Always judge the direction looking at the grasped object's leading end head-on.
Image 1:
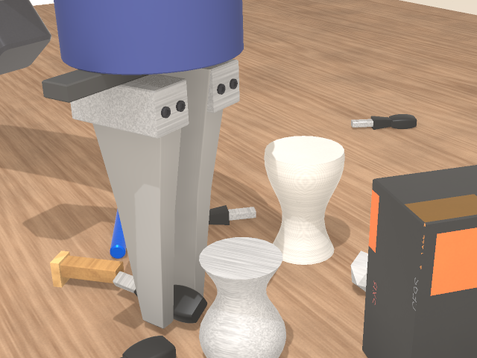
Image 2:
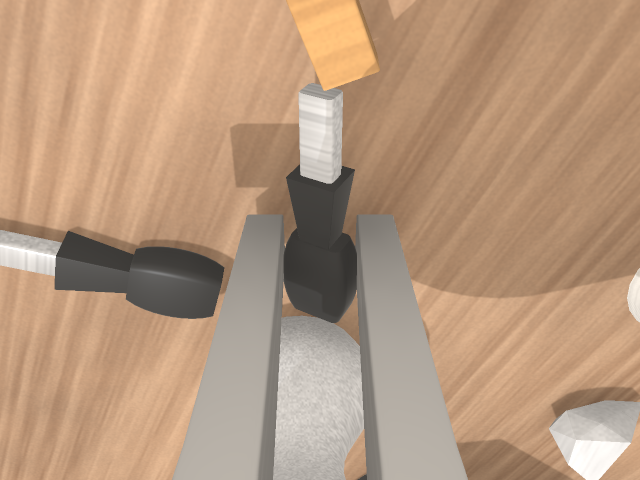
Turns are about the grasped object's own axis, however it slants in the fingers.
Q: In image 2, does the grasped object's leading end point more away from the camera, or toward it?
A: toward
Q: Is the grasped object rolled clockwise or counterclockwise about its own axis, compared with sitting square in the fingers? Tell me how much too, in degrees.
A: clockwise, 29 deg
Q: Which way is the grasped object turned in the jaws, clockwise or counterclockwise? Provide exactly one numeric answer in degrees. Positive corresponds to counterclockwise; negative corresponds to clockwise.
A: -29
